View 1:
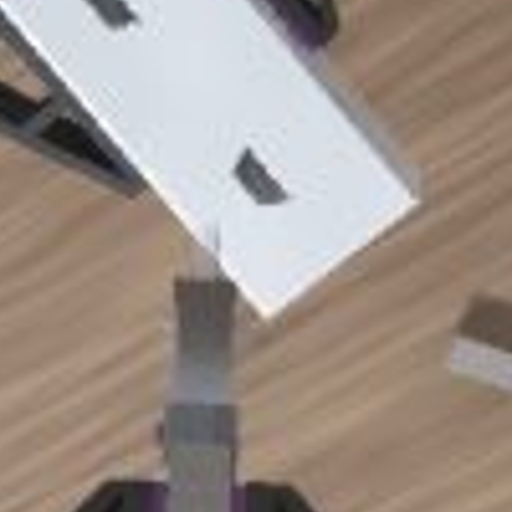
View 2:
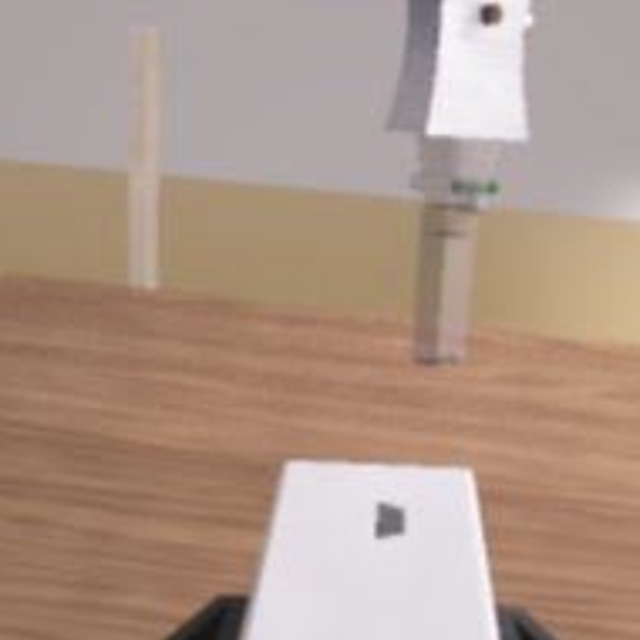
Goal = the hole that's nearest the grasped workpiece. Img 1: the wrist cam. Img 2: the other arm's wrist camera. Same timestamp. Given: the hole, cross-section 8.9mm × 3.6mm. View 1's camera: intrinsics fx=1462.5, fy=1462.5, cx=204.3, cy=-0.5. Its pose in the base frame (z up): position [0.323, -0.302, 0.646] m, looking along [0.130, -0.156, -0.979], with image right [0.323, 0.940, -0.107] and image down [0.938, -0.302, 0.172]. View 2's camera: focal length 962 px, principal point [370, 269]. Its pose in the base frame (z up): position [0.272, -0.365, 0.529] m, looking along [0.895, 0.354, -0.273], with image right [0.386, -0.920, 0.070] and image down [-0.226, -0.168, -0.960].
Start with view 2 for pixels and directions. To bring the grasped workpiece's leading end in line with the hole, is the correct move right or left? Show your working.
Leading end at [441, 361], hole at [389, 519]
Gap along the axis ≈ 21.4 mm
Pushed straight in, it lands at [431, 528]
Its miss has a component of 41.9 px right
Scale that way ≈ 8.31 px/mm
Offset = 41.9 / 8.31 = 5.0 mm
=> left

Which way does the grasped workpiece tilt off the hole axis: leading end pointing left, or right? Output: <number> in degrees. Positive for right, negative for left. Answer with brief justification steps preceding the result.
Leading end at [441, 361]
30 mm back along its center line: [462, 93]
If it were straight, that would be at [457, 94]
The difference has a component of 5.6 px right
At about 9.35 px/mm, that's 5.6 / 9.35 = 0.6 mm
Its back end leans asin(0.6 / 30) = 1° that way, so its leading end points left
=> -1

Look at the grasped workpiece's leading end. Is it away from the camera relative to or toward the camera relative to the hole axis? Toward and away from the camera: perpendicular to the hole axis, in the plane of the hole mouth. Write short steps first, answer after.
View 2: leading end at [441, 361], hole at [389, 519]
View 1: leading end at [206, 249], hole at [258, 181]
Let g be the gap along the axis, d the offset away from view 2's camera, and s the offset to the right in view 2
s ≈ 5.0 mm
In view 2 it looks 17.8 mm out along the axis: 0.86 g + 0.5 d - 0.01 s = 17.8
In view 1 it looks -4.5 mm across the axis (right is positive): 0.72 d - 0.69 s = -4.5
Solving: g = 21.6 mm, d = -1.5 mm
=> toward

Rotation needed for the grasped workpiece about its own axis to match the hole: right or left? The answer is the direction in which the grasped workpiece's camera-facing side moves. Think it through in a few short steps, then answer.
Across its leading end, its midline runs from [432, 358] to [450, 363]
Matched to the hole, that would run from [429, 360] to [453, 361]
So it's rolled about 42° left
=> right

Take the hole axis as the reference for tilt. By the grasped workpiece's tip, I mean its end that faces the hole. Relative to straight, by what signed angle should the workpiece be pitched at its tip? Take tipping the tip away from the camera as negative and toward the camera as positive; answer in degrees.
-7°

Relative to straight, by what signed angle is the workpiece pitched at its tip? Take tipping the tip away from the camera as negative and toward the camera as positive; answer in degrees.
+7°
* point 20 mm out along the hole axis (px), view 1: [250, 229]
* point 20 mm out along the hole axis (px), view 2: [397, 365]
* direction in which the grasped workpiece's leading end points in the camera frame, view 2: [-0.07, 0.99, 0.14]
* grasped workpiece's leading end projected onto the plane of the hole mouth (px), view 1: [219, 195]

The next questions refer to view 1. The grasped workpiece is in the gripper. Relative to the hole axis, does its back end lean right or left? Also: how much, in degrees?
right, 5 degrees
